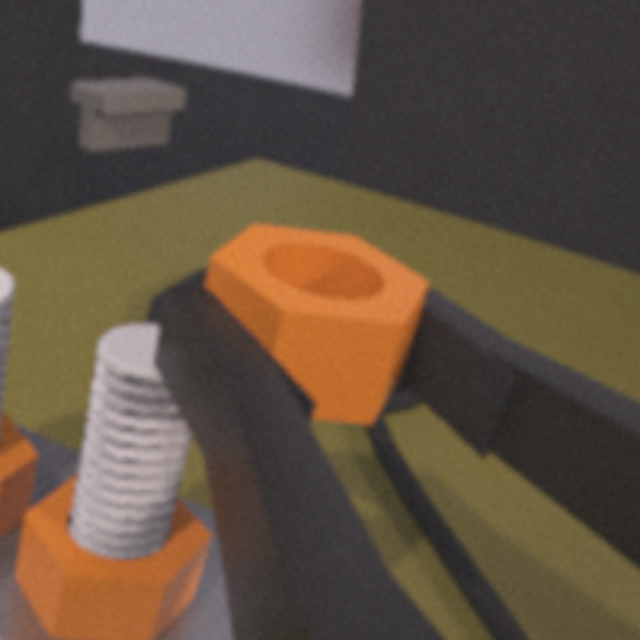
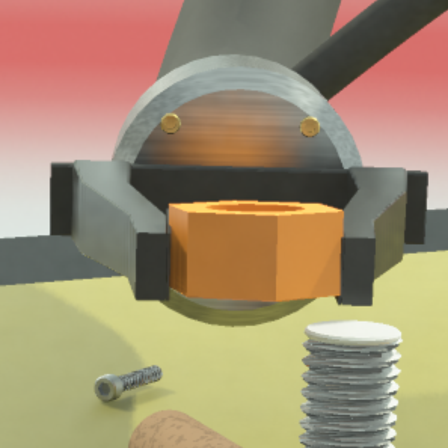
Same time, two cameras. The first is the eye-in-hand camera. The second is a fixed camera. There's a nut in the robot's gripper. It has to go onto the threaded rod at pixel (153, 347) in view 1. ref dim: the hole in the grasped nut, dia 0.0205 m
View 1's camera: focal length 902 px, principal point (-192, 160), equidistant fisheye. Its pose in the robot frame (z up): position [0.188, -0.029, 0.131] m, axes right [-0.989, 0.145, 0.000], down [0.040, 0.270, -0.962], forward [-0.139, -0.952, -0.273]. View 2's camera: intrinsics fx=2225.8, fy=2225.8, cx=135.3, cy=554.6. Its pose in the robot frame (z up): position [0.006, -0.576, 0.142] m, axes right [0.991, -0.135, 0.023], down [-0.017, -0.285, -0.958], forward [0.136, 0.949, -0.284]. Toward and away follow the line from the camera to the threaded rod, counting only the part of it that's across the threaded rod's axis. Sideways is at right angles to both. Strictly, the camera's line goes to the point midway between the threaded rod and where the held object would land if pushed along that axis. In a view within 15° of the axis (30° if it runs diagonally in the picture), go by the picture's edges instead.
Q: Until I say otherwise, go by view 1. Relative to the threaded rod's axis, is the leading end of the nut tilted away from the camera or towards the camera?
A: away
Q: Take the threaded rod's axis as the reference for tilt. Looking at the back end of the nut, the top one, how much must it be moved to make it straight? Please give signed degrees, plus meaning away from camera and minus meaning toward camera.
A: +2°
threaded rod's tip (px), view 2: (352, 328)
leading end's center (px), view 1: (298, 365)
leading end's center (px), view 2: (253, 291)
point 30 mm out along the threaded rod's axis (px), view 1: (177, 180)
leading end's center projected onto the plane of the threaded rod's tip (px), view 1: (293, 387)
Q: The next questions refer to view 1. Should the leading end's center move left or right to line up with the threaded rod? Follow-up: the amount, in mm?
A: left, 25.1 mm
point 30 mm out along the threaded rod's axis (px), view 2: (360, 176)
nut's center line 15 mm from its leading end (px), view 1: (320, 281)
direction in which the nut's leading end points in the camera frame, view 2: [-0.01, 0.97, 0.23]
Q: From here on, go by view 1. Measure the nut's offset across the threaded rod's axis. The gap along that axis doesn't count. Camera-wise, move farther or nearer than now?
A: Farther
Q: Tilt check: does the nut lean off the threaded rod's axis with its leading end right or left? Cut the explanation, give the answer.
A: left
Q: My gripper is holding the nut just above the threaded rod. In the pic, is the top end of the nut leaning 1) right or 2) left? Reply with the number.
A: 1
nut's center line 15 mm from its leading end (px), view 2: (255, 217)
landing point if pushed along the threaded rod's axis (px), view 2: (252, 311)
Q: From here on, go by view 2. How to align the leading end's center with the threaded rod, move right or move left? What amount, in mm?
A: right, 20.3 mm
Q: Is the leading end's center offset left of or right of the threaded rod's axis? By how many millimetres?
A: left, 20.3 mm
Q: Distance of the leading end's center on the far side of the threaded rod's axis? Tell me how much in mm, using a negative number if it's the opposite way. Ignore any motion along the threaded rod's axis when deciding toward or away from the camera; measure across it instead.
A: 15.7
